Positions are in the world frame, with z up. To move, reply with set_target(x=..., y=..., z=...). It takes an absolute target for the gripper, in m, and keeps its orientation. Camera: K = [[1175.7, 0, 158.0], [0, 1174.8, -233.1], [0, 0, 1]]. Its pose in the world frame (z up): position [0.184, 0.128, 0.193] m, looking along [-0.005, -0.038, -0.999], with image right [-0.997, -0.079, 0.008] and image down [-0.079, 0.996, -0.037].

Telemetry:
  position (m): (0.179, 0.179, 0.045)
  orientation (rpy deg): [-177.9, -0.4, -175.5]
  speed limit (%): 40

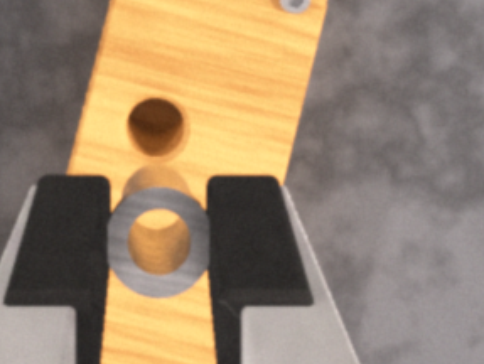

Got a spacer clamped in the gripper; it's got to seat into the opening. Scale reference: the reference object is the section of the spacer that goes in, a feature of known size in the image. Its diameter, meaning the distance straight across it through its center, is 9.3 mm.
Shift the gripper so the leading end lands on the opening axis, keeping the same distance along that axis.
set_target(x=0.179, y=0.179, z=0.045)
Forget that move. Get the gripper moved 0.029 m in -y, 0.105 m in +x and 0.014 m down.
set_target(x=0.284, y=0.150, z=0.031)
